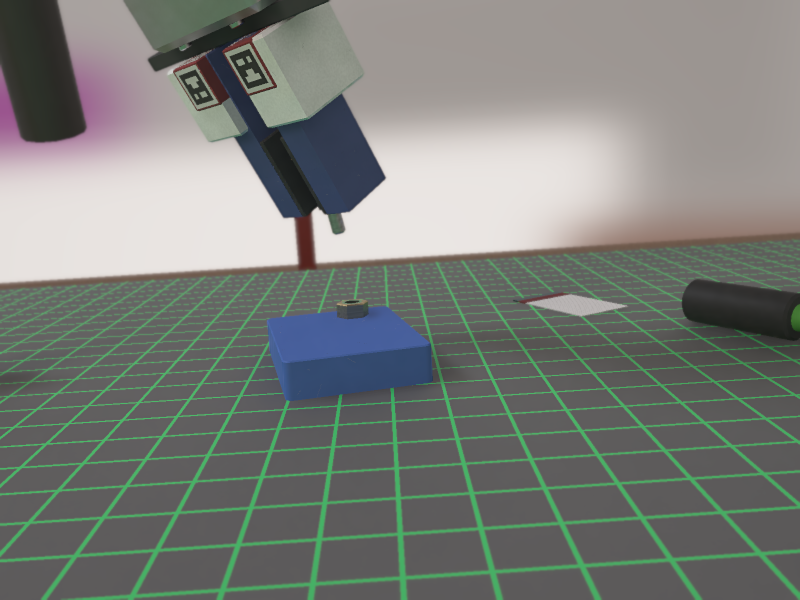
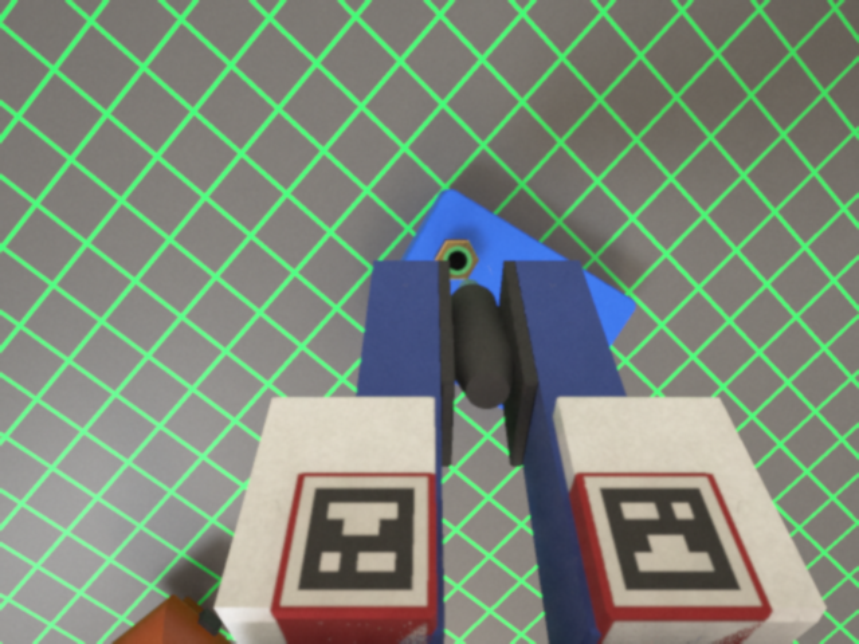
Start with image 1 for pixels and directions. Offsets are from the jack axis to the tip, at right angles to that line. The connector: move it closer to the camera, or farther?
Farther
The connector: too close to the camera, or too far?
Too close
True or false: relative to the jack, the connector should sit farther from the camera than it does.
True
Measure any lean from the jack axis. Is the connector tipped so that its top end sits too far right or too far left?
left
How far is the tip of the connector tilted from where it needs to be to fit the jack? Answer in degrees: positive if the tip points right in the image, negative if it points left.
+11.3°
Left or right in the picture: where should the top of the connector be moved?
Right
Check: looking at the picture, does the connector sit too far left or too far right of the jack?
Too far left
